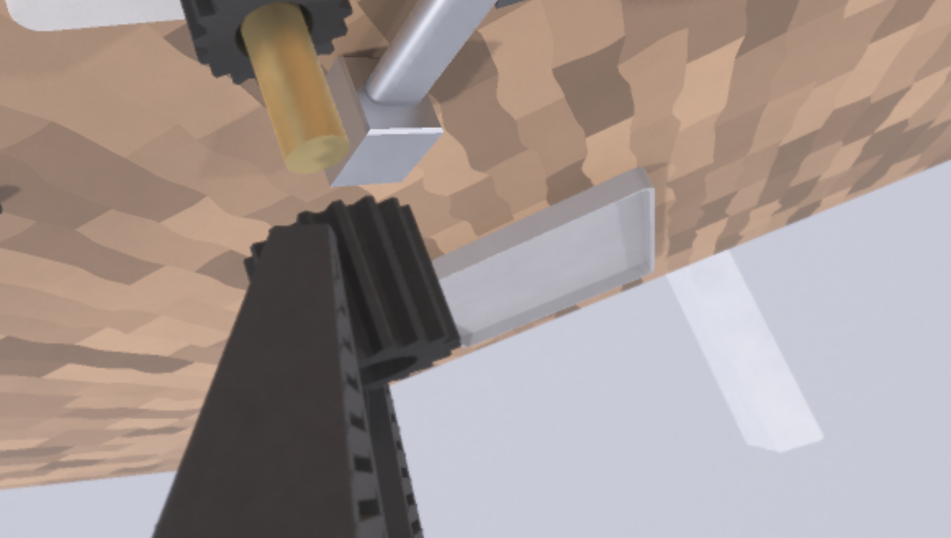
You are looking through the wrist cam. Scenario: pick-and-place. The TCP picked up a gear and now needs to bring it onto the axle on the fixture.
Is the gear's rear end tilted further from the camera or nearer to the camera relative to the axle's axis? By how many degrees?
0°
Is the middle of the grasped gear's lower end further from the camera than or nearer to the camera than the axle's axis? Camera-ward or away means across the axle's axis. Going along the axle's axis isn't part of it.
Further
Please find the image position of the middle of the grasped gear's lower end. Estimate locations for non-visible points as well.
(329, 242)
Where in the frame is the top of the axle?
(317, 155)
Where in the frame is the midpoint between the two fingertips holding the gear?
(328, 268)
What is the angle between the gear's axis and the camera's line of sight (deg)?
68
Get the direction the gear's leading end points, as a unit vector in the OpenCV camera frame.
[-0.31, -0.91, 0.27]
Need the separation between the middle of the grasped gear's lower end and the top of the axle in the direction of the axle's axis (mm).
14.8
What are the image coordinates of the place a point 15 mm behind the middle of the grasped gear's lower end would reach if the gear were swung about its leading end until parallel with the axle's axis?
(357, 325)
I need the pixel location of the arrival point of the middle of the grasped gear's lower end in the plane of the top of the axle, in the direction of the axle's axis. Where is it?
(303, 165)
